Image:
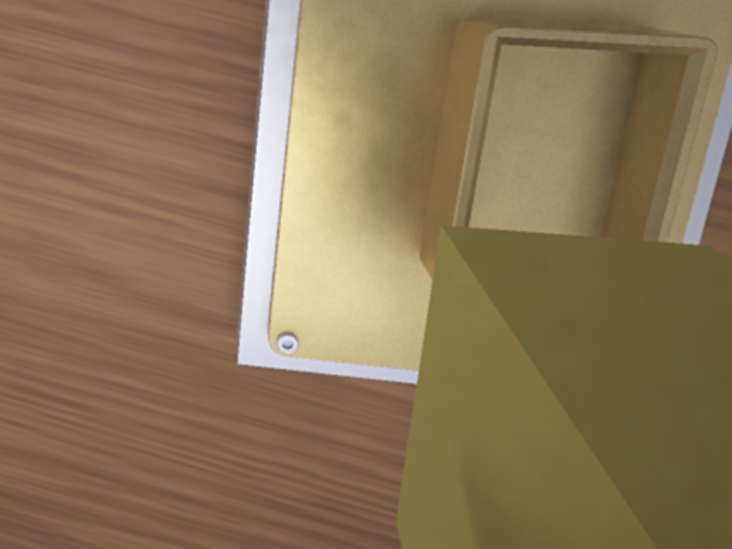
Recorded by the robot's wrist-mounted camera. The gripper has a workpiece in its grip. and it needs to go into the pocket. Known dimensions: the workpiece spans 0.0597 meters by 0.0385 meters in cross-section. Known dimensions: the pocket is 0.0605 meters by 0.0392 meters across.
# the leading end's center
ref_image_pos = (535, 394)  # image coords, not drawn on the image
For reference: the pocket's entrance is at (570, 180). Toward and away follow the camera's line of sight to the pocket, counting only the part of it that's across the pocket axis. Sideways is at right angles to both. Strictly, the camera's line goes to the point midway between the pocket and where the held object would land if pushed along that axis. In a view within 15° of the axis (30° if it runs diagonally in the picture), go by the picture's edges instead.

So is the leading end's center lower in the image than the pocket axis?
yes

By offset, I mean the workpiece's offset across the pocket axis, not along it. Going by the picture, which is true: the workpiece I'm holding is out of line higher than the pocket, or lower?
lower

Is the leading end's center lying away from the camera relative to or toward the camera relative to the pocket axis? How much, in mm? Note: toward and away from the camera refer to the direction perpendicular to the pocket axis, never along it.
toward, 5.4 mm

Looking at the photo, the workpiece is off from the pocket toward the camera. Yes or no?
Yes

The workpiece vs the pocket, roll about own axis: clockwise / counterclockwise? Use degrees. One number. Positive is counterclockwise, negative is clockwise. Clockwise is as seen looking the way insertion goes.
1

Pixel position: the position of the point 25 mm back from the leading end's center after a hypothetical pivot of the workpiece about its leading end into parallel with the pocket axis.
(625, 525)

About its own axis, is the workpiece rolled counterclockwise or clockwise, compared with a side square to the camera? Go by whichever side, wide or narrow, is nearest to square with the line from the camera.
clockwise

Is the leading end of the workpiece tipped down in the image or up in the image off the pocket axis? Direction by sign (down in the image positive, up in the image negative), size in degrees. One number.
-2

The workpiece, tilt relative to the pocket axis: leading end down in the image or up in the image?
up

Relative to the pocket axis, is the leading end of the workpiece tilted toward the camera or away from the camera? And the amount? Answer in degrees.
0°

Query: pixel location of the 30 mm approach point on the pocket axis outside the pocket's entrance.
(655, 237)

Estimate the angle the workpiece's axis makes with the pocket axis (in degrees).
2°
